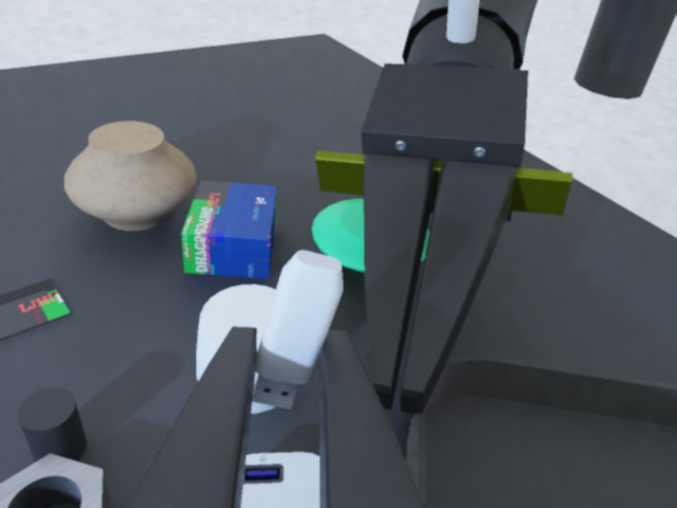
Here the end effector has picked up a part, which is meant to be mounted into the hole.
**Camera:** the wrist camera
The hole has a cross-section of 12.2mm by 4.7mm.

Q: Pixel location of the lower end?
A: [271, 400]
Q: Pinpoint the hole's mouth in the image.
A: [261, 473]
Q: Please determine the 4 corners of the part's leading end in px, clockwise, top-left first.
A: [252, 391], [290, 399], [290, 409], [251, 402]
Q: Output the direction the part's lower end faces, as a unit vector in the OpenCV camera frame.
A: [-0.30, 0.85, 0.43]
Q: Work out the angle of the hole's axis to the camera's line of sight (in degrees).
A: 31°
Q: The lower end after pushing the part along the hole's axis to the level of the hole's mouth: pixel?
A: [268, 461]
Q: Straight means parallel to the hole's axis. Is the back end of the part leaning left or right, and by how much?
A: Right, 13°
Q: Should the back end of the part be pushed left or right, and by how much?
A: Left, 13°
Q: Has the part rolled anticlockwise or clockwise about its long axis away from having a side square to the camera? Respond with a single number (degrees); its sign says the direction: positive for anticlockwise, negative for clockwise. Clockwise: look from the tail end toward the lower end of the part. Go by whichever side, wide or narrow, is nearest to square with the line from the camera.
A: 11
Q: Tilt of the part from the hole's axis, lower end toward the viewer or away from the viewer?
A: toward
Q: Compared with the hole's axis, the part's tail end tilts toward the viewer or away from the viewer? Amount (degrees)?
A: away, 9°
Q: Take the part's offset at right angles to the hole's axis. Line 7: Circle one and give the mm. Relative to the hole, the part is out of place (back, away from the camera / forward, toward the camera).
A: Back, away from the camera, 4.5 mm
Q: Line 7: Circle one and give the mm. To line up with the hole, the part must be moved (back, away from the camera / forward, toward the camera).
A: Forward, toward the camera, 4.5 mm
